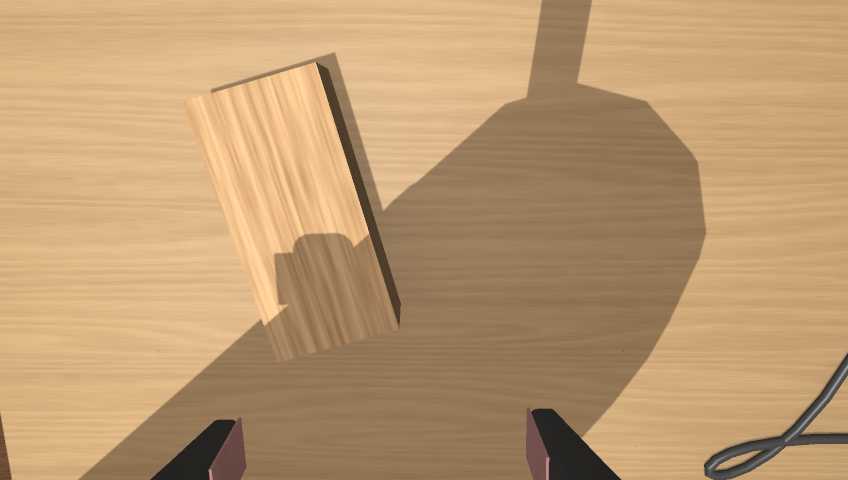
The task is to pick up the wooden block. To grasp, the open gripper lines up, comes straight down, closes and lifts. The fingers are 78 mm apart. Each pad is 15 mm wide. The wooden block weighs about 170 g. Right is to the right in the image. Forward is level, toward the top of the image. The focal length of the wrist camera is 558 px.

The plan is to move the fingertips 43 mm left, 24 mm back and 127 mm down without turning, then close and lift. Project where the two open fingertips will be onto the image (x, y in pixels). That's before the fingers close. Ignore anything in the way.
[235, 341] and [389, 336]

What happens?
It slips out as the fingers close.

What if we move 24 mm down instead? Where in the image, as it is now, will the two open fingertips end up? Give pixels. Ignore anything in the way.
[266, 398] and [511, 390]

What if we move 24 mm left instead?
[154, 443] and [438, 433]
